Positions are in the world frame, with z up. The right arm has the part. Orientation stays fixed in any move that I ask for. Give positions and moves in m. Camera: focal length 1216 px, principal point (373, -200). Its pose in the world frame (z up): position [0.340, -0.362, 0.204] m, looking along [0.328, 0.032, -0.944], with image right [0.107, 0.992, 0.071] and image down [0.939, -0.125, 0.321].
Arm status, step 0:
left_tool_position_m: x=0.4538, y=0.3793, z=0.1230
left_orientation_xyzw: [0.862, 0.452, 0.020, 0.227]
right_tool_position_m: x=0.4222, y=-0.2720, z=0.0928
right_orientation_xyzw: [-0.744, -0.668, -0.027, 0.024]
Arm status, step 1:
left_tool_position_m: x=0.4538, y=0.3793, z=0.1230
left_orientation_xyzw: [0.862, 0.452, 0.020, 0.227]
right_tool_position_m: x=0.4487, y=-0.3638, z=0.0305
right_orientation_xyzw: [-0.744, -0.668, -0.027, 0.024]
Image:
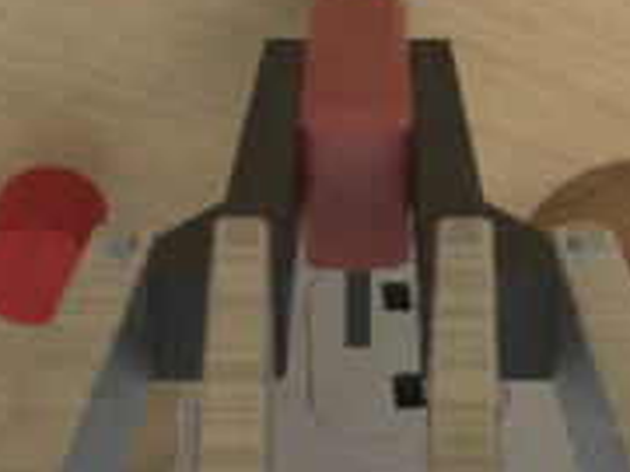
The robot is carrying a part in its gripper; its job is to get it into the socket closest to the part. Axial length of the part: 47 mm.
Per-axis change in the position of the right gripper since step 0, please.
x=0.0265, y=-0.0918, z=-0.0623
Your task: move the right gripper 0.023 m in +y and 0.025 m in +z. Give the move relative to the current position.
x=0.0000, y=0.0230, z=0.0250
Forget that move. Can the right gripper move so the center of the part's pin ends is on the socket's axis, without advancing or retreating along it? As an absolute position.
x=0.4495, y=-0.3563, z=0.0306
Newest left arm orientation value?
[0.862, 0.452, 0.020, 0.227]
